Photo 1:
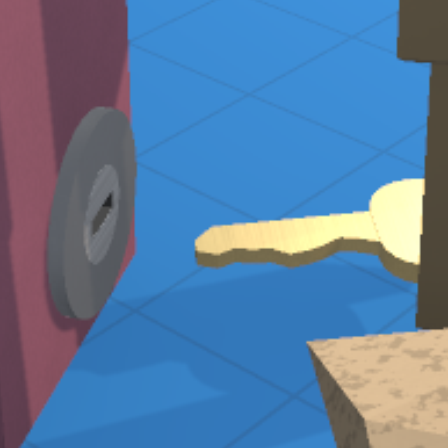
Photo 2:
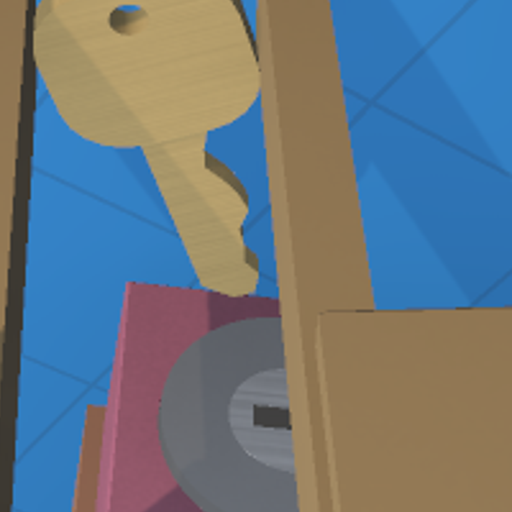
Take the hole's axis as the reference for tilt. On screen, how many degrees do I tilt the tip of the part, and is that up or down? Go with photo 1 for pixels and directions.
15°, up

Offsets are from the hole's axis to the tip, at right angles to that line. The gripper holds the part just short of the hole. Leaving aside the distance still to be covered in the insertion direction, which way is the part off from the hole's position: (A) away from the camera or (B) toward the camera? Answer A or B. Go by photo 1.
A

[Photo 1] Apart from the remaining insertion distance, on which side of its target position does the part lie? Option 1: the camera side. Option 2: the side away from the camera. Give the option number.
2

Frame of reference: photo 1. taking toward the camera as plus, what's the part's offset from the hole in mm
-11.4 mm

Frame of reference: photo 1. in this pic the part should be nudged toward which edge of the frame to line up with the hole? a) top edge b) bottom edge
a

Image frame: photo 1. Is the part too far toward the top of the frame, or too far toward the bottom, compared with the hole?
Too far toward the bottom

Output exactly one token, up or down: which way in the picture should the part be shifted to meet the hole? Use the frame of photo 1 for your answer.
up

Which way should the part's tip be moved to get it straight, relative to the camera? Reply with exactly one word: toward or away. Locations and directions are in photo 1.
away

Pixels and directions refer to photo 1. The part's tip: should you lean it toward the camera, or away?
away

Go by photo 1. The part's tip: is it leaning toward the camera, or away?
toward
